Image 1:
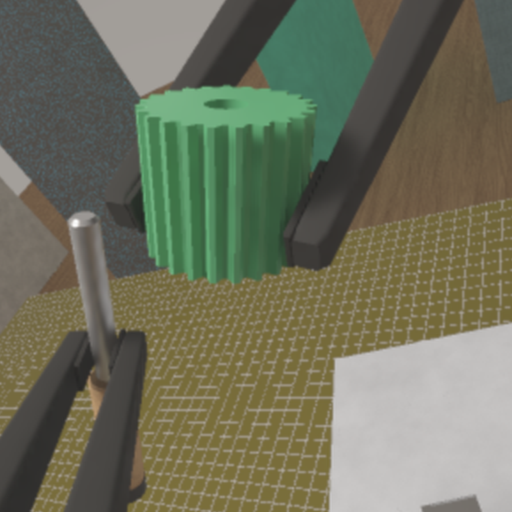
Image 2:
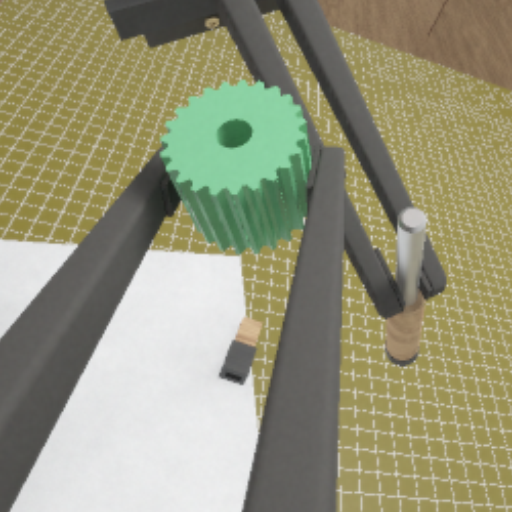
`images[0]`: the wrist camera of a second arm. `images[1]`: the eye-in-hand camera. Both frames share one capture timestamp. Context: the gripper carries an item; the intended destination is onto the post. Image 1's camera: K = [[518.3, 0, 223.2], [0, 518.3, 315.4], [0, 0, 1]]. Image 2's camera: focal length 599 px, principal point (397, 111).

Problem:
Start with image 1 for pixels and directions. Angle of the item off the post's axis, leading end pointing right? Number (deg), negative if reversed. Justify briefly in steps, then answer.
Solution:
Leading end at (225, 244)
20 mm back along its center line: (226, 114)
If it were straight, that would be at (226, 114)
The difference has a component of 0.0 px right
At about 7.11 px/mm, that's 0.0 / 7.11 = 0.0 mm
Its back end leans asin(0.0 / 20) = 0° that way
=> 0

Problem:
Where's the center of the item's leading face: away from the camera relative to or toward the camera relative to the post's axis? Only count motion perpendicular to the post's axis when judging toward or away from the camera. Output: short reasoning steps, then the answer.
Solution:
Image 1: leading end at (225, 244), post at (83, 216)
Image 2: leading end at (254, 197), post at (412, 218)
Let g be the gap along the axis, d the offset away from image 1's camera, and s the offset to the right in image 1
s ≈ 24.1 mm
In image 1 it looks -6.9 mm out along the axis: 0.92 g + 0.38 d - 0.05 s = -6.9
In image 2 it looks 1.4 mm out along the axis: 0.49 g - 0.67 d - 0.56 s = 1.4
Solving: g = 2.3 mm, d = -20.6 mm
=> toward

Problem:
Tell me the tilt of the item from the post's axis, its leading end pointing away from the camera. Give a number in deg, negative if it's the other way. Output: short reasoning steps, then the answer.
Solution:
Leading end at (225, 244)
20 mm back along its center line: (226, 114)
If it were straight, that would be at (226, 114)
The difference has a component of 0.0 px away from the camera
At about 2.09 px/mm, that's 0.0 / 2.09 = 0.0 mm
Its back end leans asin(0.0 / 20) = 0° that way
=> 0

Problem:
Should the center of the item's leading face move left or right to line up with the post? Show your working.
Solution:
Leading end at (225, 244), post at (83, 216)
Gap along the axis ≈ 2.4 mm
Pushed straight on, it lands at (225, 257)
Its miss has a component of 137.4 px right
Scale that way ≈ 5.71 px/mm
Offset = 137.4 / 5.71 = 24.1 mm
=> left
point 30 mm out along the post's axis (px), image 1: (53, 37)
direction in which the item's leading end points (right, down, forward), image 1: [0.00, 0.82, 0.57]
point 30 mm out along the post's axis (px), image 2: (419, 126)
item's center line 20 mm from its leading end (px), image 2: (235, 138)
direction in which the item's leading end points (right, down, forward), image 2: [-0.02, 0.63, 0.78]
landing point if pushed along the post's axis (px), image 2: (256, 203)
